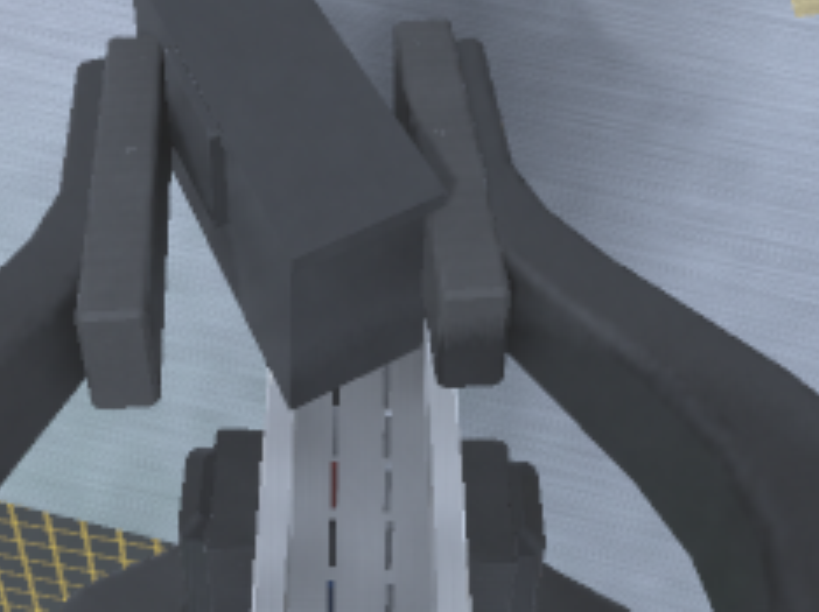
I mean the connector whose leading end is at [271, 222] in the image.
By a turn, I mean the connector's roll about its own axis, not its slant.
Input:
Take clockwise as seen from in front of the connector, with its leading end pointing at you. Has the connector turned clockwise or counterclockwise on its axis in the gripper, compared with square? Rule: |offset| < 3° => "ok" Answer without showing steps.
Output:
clockwise
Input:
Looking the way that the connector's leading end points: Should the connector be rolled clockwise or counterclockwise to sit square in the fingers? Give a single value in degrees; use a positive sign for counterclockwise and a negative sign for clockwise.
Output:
-23
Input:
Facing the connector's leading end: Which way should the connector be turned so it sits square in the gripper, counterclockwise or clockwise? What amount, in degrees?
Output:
counterclockwise, 23°
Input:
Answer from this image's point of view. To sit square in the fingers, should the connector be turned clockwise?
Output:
yes
